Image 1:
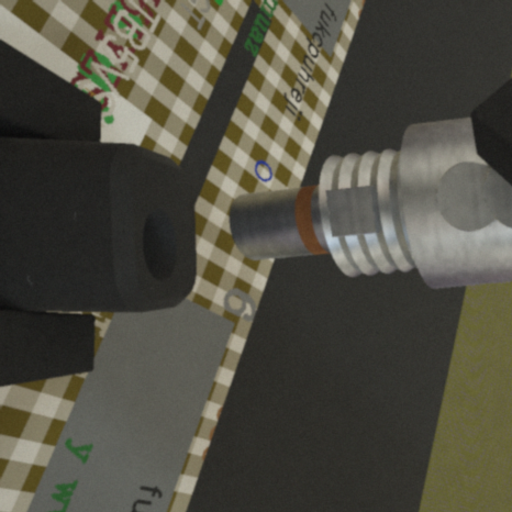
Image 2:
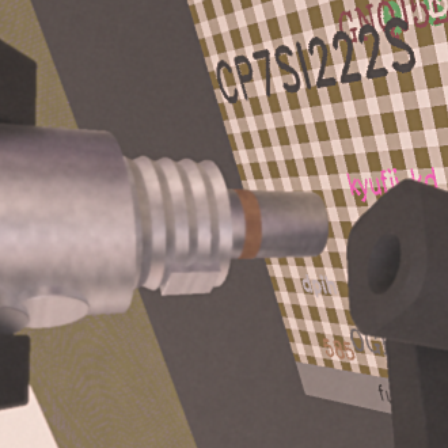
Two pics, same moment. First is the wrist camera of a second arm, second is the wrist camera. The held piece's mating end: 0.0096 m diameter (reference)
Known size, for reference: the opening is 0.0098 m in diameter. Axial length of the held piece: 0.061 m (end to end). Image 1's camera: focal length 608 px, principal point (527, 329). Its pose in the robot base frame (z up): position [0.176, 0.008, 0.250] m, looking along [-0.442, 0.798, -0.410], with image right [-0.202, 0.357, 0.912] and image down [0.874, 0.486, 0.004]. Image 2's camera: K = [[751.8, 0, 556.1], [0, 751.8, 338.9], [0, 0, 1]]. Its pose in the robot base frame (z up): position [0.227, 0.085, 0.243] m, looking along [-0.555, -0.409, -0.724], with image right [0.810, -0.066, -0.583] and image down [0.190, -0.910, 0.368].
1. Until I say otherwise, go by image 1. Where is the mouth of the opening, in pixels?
(160, 245)

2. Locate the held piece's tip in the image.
(247, 227)

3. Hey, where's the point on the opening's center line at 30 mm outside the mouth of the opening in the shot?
(388, 250)

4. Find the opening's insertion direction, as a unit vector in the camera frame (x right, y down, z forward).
[-0.99, -0.01, -0.13]

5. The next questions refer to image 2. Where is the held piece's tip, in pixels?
(315, 224)

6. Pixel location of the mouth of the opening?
(383, 263)

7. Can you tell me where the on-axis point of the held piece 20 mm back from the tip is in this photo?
(170, 223)

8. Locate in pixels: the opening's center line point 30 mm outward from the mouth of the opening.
(173, 210)

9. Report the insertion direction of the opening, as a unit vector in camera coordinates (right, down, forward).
[0.73, 0.16, 0.67]

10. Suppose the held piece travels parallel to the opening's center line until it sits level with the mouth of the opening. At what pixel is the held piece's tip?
(371, 239)

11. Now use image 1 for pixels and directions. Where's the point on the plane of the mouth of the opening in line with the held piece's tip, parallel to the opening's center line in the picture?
(178, 225)

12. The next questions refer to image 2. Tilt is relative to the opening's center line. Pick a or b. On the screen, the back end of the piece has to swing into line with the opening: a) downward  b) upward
b

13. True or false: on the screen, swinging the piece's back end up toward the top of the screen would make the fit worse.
False

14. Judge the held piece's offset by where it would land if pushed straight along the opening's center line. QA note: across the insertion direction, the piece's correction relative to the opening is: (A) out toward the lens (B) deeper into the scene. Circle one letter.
A

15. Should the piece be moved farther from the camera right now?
No

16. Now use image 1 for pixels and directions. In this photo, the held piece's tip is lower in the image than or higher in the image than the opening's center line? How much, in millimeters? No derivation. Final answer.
3 mm higher

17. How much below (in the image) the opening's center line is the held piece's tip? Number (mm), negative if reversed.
-3
